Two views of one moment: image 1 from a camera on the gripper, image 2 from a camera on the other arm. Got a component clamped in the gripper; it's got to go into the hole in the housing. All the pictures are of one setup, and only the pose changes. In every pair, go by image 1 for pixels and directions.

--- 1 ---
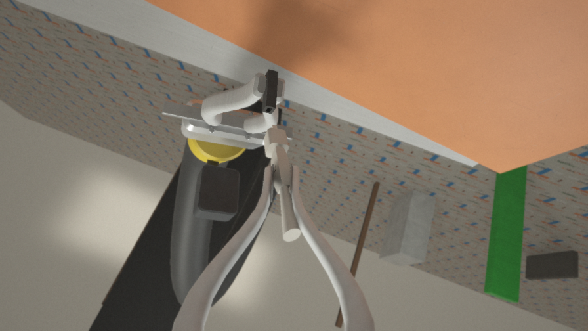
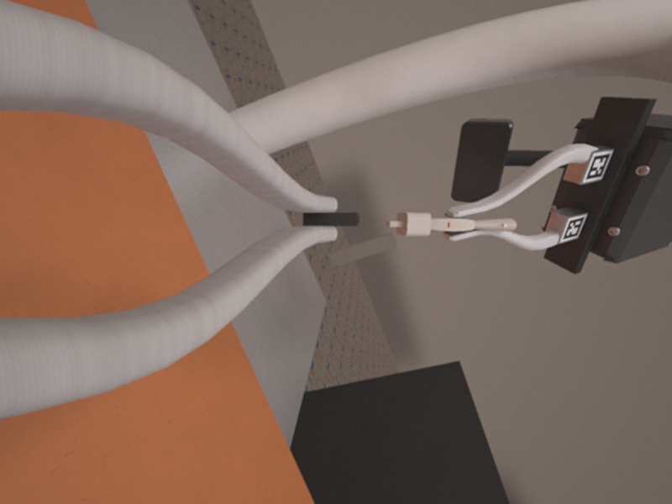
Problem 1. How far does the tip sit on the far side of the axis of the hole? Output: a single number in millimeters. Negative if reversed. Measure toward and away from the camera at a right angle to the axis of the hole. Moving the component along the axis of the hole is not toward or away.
-3
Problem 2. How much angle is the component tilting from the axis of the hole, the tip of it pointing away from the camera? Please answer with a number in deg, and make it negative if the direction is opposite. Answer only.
25
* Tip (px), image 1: [273, 127]
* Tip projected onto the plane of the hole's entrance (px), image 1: [274, 107]
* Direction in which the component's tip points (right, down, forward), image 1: [-0.16, -0.72, 0.68]
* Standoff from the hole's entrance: 13 mm

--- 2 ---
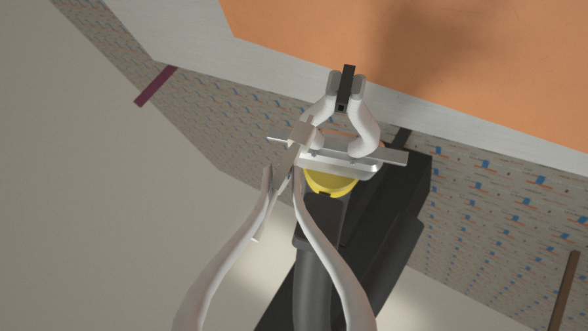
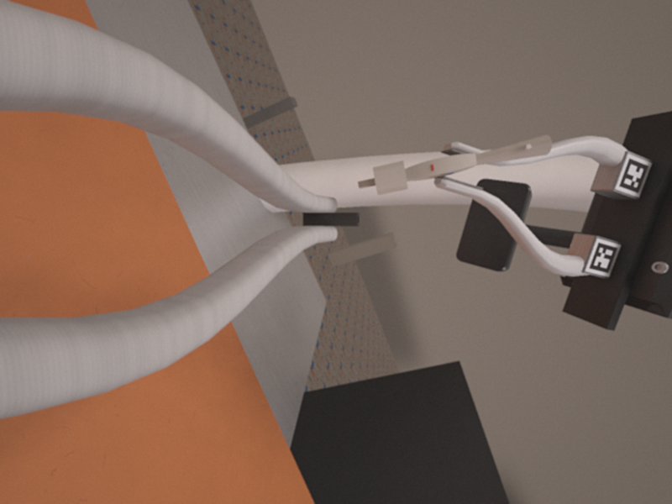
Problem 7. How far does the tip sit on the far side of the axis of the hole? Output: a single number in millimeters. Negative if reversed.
11
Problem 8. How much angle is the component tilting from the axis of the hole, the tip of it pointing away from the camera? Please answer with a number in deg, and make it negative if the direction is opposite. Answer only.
-3
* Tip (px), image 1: [311, 117]
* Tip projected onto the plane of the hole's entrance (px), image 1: [312, 115]
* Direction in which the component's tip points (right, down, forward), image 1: [0.41, -0.84, 0.35]
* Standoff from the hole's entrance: 1 mm

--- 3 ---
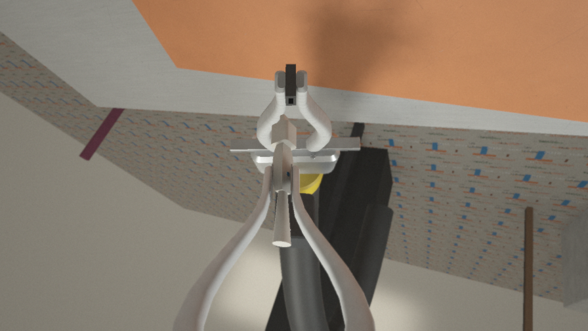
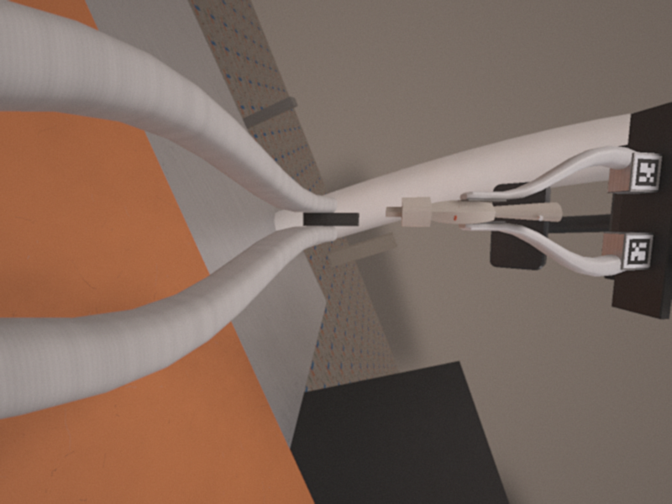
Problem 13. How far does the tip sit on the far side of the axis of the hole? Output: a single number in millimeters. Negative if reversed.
-1
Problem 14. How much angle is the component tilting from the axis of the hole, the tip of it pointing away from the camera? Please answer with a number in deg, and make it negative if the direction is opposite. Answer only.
0
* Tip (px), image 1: [284, 116]
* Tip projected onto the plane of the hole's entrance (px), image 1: [284, 99]
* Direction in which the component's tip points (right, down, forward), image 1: [0.00, -0.87, 0.48]
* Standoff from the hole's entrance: 12 mm

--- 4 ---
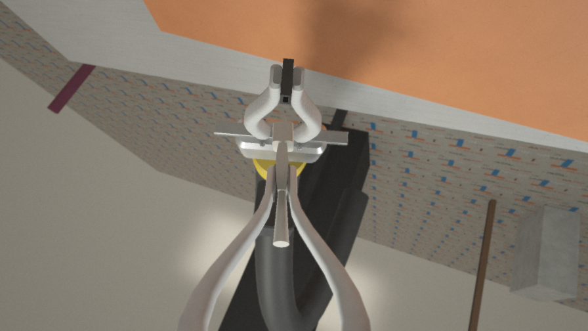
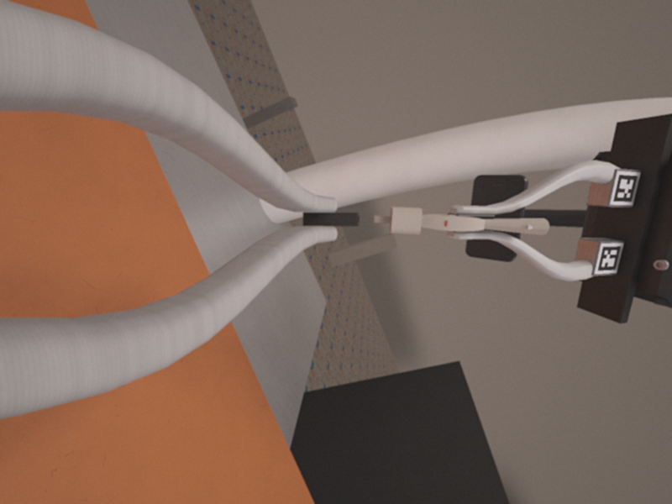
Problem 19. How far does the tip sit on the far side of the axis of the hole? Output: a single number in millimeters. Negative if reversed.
5
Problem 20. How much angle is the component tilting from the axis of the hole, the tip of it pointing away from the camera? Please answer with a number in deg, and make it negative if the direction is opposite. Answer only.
5
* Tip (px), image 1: [283, 116]
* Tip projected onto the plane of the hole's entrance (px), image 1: [284, 105]
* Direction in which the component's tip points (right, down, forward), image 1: [0.00, -0.87, 0.48]
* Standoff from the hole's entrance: 7 mm

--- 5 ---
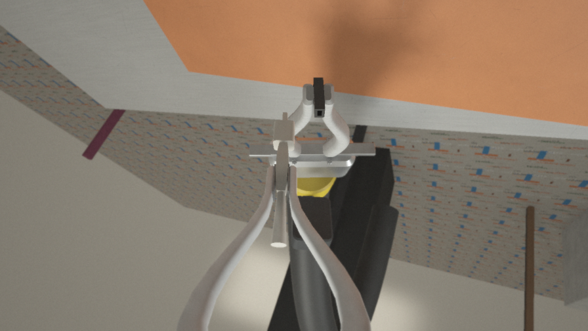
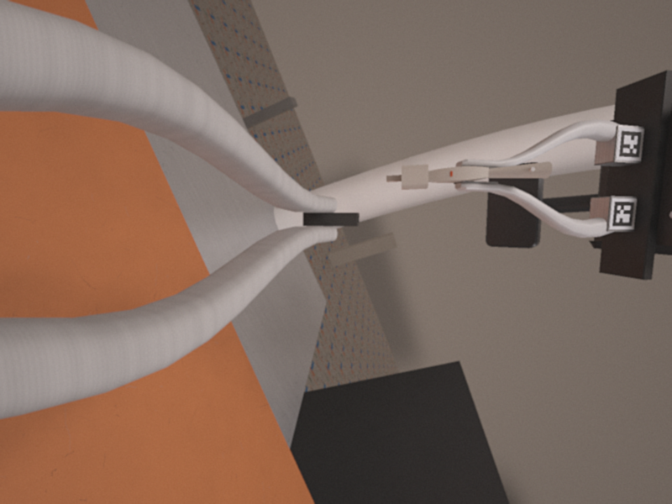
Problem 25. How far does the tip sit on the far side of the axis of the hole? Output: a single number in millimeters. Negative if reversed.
-14
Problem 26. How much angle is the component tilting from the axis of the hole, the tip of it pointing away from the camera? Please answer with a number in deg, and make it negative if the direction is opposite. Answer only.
-3
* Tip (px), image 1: [285, 114]
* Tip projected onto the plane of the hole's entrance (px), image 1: [285, 97]
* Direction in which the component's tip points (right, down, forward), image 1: [0.03, -0.90, 0.44]
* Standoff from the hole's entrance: 12 mm

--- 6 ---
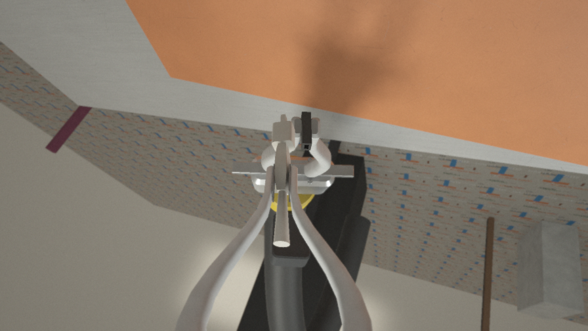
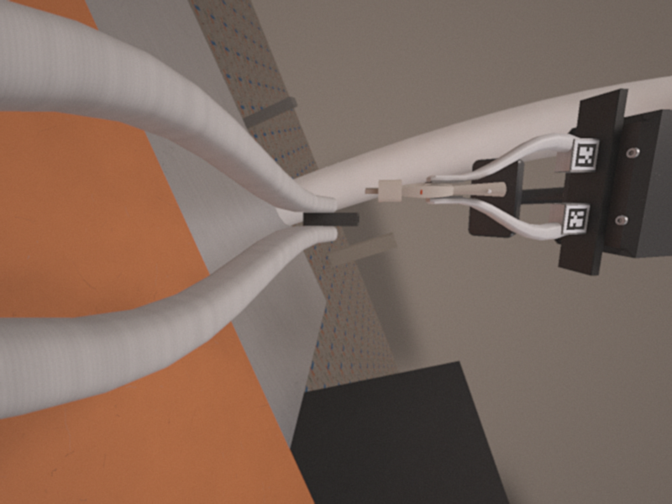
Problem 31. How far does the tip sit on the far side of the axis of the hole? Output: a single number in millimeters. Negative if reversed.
-30
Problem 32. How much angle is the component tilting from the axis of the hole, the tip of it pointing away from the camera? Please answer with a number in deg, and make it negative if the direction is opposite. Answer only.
0
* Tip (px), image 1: [284, 116]
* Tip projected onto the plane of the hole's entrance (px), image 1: [284, 115]
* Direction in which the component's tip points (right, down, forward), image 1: [0.00, -0.87, 0.48]
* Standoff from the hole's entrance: 1 mm
